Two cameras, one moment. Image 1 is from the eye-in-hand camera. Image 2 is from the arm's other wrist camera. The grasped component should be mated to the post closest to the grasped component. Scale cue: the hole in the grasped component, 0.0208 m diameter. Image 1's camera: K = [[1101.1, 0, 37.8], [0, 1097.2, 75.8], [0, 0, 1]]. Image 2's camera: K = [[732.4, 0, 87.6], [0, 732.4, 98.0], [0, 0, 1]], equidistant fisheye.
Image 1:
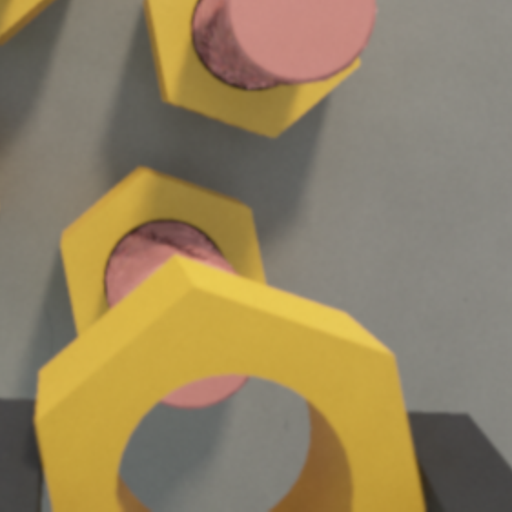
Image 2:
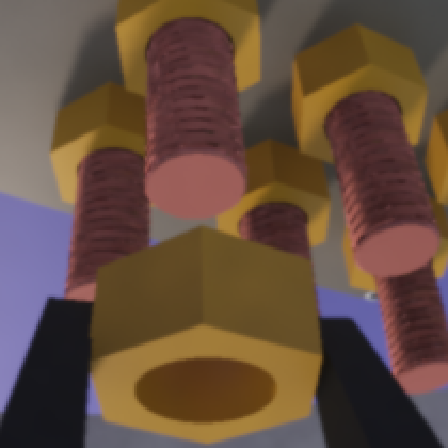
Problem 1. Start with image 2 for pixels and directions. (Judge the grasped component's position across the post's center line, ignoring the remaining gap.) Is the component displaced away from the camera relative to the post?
No
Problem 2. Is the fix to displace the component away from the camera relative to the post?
Yes
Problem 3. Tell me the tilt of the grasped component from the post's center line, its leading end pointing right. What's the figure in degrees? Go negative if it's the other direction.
+1
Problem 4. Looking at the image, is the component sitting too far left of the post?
No
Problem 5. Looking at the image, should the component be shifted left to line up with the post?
Yes
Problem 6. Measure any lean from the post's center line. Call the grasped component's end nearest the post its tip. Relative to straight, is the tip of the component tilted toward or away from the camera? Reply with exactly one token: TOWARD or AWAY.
AWAY
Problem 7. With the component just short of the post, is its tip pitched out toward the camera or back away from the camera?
Back away from the camera
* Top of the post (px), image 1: (188, 335)
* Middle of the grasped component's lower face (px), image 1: (209, 429)
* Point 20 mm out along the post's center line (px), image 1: (205, 374)
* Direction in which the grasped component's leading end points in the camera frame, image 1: [0.02, -0.01, 1.00]
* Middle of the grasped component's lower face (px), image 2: (205, 299)
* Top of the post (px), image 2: (196, 188)
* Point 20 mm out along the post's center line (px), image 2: (198, 275)
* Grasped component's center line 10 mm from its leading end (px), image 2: (205, 352)
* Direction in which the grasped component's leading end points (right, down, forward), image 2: [0.10, -0.63, 0.77]
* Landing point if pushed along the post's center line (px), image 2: (201, 174)
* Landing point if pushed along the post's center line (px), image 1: (185, 364)
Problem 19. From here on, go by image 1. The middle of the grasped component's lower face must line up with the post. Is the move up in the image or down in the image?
Up
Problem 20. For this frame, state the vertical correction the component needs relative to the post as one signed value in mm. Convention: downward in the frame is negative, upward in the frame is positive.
+3.8 mm
